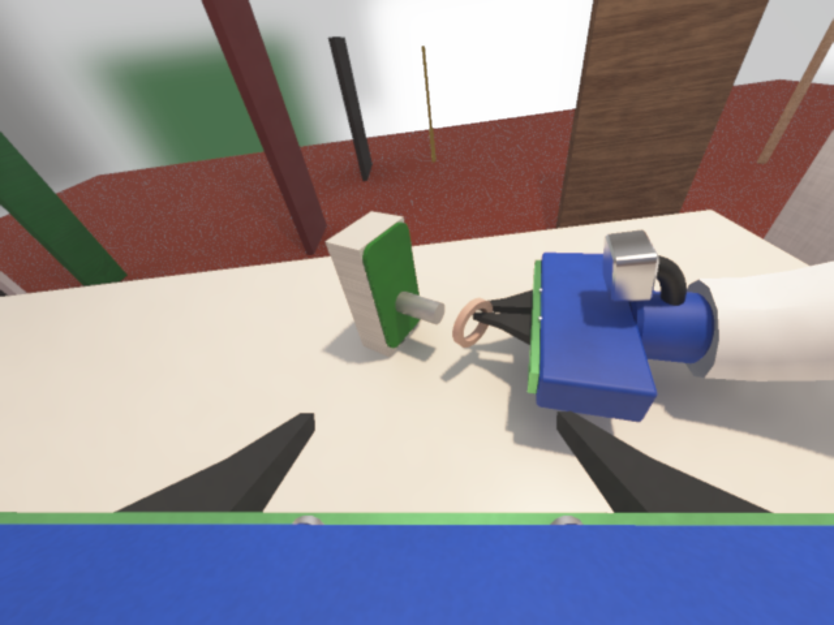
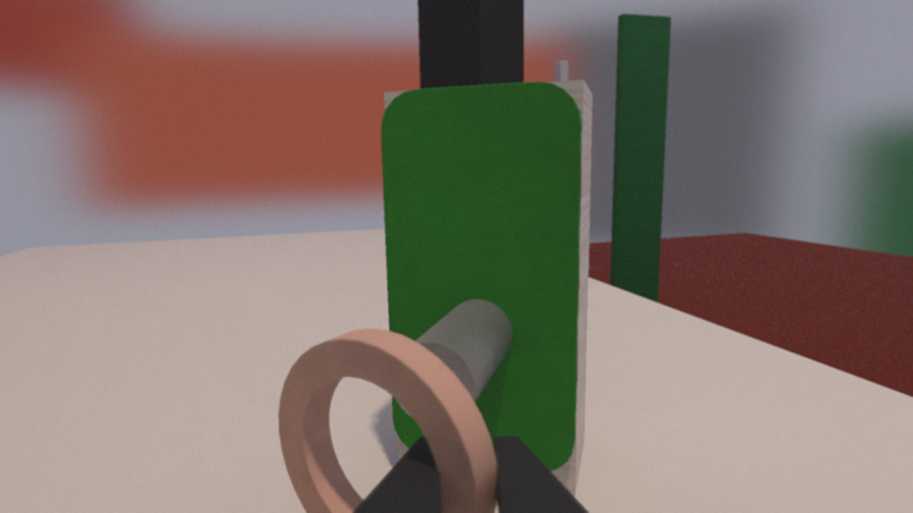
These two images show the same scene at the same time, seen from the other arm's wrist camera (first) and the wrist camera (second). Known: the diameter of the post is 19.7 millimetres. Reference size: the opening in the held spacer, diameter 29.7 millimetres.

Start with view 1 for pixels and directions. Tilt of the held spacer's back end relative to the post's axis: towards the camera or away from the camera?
Towards
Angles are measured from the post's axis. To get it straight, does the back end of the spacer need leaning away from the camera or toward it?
Away from the camera
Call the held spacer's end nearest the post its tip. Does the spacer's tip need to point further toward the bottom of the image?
Yes
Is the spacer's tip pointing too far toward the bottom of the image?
No
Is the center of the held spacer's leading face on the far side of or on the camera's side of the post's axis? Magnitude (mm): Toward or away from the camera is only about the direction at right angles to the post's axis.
Far side, 1 mm
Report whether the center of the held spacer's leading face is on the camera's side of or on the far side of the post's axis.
Far side
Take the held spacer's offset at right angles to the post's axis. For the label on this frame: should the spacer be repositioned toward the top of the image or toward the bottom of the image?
Bottom
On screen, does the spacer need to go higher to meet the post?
No
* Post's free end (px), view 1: [439, 313]
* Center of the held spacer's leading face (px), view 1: [469, 321]
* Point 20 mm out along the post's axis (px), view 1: [460, 320]
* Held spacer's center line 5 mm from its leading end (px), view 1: [474, 323]
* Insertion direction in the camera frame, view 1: [-0.84, -0.27, 0.47]
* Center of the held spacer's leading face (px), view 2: [391, 446]
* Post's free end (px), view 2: [432, 385]
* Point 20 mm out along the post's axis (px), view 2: [396, 425]
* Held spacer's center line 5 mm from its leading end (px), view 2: [372, 459]
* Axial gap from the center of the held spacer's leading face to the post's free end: 27 mm
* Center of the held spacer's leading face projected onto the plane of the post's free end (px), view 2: [442, 385]
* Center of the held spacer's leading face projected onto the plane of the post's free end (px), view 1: [440, 312]
